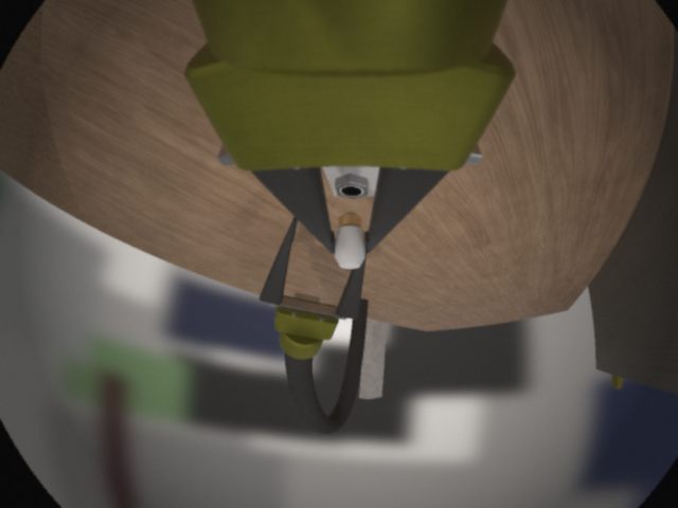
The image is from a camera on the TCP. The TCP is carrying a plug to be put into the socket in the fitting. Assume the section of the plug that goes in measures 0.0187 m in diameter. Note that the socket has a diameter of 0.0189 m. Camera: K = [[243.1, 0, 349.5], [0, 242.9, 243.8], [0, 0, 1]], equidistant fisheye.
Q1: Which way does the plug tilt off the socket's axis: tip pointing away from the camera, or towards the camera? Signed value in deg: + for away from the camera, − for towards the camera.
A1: +3.9
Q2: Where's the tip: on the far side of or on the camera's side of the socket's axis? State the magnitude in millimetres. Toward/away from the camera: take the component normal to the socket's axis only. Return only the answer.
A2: camera's side, 8.5 mm
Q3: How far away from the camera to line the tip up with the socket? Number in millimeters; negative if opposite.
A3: +8.5
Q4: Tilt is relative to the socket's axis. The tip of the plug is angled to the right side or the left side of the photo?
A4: It is angled to the left side.
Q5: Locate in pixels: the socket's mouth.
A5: [351, 191]
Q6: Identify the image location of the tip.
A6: [350, 215]
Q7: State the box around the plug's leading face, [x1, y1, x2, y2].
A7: [342, 212, 358, 219]
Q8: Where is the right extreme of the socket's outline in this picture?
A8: [362, 192]
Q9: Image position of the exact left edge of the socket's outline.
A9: [341, 190]
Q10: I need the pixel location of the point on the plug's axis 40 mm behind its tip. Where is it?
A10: [350, 263]
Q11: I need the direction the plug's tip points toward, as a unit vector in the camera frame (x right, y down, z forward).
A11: [0.00, -0.94, 0.34]
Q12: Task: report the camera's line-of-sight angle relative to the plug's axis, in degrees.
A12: 63.6 degrees
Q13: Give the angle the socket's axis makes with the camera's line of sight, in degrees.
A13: 61.6 degrees
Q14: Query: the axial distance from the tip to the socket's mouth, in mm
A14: 27.4 mm
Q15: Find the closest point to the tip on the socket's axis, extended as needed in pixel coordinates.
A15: [349, 219]
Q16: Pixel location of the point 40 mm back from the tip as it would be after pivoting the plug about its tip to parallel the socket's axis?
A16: [346, 264]
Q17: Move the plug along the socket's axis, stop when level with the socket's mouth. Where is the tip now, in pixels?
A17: [351, 186]
